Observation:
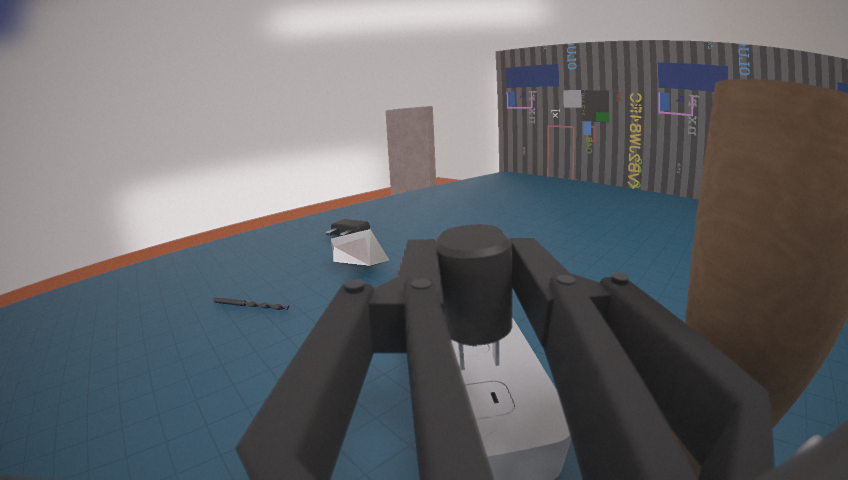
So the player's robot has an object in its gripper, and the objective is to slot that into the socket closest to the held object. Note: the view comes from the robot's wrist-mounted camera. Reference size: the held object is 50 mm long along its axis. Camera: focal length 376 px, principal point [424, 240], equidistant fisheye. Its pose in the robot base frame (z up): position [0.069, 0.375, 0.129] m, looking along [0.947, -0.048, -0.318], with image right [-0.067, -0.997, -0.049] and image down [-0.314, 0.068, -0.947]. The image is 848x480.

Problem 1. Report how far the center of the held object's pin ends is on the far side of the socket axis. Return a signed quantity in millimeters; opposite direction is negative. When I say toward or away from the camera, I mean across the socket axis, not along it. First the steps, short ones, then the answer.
Tip at [479, 363], socket at [478, 399]
Gap along the axis ≈ 17.4 mm
Pushed straight in, it lands at [477, 397]
Its miss has a component of 2.2 px away from the camera
Scale that way ≈ 1.7 px/mm
Offset = 2.2 / 1.7 = 1.3 mm
Answer: +1.3
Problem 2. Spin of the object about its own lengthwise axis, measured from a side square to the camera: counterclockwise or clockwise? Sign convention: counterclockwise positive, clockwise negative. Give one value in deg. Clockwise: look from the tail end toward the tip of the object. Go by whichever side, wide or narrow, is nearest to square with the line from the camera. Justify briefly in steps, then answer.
Across its tip, its midline runs from [459, 365] to [498, 360]
Square to the camera, that would run from [459, 364] to [498, 362]
So it's rolled about 6° counterclockwise
Answer: +6
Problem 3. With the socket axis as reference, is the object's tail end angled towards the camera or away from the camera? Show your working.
If it were straight, the object would be seen about 52° from end-on
It's seen about 51° from end-on
Its tail end leans 52 - 51 = 1° towards the camera, so its tip points away from the camera
Answer: towards
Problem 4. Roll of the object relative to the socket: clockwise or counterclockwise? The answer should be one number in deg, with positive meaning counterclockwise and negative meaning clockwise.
-5
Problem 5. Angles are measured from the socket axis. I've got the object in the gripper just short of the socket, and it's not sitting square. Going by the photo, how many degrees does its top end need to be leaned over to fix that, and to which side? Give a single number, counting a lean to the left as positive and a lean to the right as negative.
-3°
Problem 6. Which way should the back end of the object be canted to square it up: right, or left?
It should be canted right.
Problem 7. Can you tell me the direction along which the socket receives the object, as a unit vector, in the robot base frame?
[0.00, 0.00, -1.00]
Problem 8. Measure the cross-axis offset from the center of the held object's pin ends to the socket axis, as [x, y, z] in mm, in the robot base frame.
[-1.4, -0.1, 0.0]
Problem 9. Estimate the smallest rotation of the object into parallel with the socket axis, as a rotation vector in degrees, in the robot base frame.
[4, 1, 0]
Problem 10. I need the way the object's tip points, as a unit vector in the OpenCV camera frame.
[0.11, 0.94, 0.34]
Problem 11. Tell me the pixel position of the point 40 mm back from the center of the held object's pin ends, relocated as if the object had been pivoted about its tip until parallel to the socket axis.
[481, 263]
